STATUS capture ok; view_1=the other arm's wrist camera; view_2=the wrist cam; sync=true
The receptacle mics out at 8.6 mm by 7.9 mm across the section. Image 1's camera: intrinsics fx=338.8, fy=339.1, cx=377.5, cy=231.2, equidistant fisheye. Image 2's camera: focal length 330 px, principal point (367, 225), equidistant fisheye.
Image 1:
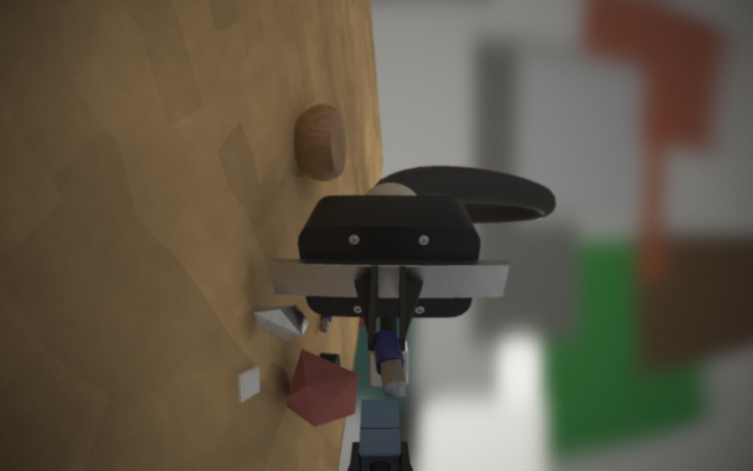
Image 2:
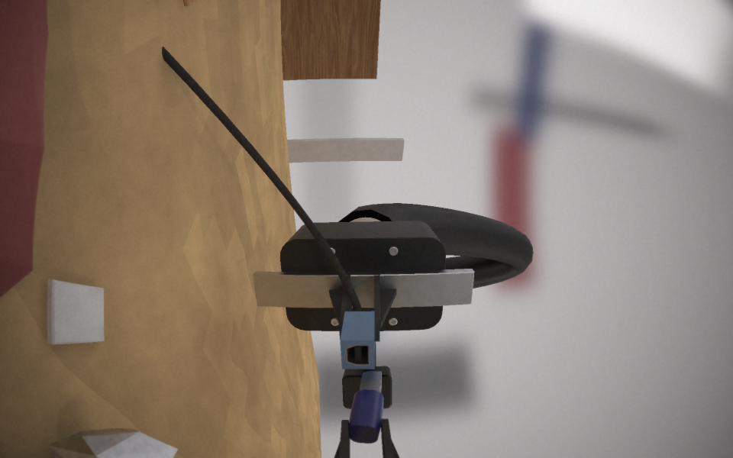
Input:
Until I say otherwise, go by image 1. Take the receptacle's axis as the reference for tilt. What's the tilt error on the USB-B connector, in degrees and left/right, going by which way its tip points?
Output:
5° right
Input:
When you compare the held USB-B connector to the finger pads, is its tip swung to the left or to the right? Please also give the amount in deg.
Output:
right, 8 deg
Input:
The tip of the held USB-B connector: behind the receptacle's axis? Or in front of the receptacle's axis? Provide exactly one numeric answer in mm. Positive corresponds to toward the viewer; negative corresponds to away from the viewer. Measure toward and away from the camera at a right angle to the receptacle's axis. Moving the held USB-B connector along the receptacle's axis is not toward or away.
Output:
+11
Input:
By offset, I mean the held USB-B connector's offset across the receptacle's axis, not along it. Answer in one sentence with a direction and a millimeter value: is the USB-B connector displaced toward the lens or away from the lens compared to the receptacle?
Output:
It is displaced 11 mm toward the lens.
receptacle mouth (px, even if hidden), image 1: (379, 411)
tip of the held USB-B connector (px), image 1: (394, 389)
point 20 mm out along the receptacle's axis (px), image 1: (379, 375)
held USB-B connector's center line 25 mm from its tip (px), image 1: (386, 345)
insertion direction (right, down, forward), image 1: [0.00, 0.31, -0.95]
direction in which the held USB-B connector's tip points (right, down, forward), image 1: [0.10, 0.33, -0.94]
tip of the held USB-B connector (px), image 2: (372, 378)
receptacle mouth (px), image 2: (357, 355)
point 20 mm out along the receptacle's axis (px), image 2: (355, 389)
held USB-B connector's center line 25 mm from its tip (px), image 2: (364, 425)
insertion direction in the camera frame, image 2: [0.01, -0.22, 0.98]
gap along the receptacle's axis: 1 mm
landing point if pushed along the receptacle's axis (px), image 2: (372, 377)
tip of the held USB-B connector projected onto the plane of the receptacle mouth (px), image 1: (395, 390)
